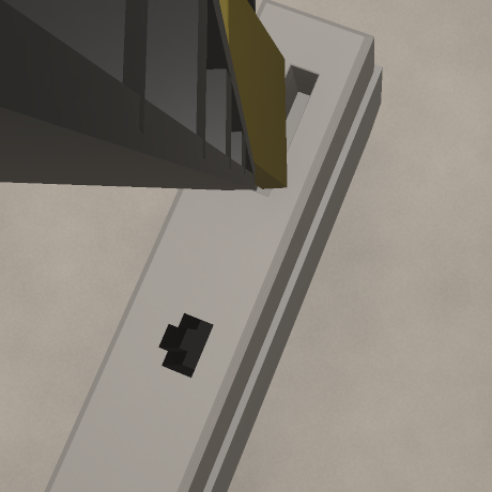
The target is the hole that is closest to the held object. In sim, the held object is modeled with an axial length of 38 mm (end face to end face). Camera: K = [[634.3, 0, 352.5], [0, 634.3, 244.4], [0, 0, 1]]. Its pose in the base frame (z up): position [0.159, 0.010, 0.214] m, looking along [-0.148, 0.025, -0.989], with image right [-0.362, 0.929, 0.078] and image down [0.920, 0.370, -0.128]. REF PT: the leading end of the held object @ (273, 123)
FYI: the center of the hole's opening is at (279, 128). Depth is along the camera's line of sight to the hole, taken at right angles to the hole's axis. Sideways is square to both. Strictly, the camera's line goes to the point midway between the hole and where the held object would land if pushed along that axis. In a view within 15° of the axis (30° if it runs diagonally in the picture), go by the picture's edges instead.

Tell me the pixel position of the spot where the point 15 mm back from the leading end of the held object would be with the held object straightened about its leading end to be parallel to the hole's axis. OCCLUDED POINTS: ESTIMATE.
(262, 96)
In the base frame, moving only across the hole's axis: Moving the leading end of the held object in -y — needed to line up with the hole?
No
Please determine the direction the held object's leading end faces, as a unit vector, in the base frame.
[-0.11, 0.19, -0.98]
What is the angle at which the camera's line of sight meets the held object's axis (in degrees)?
22
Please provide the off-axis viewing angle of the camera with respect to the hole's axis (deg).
22
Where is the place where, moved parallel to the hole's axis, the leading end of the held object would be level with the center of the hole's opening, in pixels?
(275, 127)
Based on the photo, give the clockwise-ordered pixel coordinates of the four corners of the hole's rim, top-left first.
(290, 64), (318, 74), (267, 195), (239, 184)
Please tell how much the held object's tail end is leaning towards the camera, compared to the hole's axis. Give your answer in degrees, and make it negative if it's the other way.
+1
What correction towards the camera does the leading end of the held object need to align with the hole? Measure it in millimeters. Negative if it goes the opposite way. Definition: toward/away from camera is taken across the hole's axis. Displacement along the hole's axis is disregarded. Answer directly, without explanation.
+0.7
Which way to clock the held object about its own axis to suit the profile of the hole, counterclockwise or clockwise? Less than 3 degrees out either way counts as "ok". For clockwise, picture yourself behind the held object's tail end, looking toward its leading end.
Clockwise
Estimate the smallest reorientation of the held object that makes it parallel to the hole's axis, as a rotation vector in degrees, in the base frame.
[-5, -6, -1]
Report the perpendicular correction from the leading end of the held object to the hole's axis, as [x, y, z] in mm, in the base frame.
[0.0, 1.0, 0.1]
